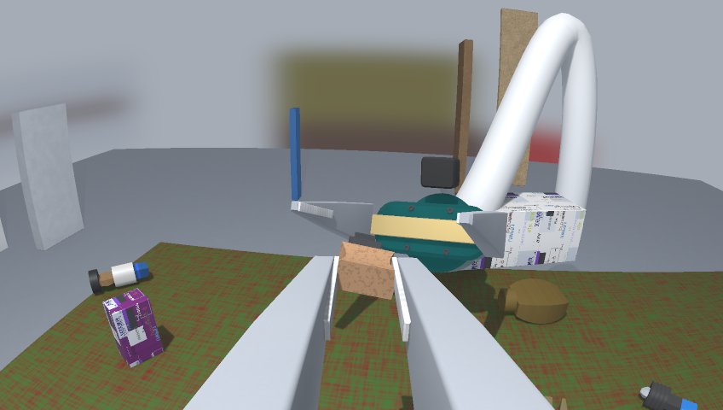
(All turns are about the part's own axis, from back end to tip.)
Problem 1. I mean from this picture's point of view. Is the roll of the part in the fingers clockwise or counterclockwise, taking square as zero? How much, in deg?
11° clockwise
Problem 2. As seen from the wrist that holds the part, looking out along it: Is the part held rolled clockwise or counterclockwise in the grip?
Clockwise
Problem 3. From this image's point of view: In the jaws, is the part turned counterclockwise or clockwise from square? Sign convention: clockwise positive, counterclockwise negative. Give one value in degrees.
11
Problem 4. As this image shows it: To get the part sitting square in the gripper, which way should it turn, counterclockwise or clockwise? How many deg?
11° counterclockwise
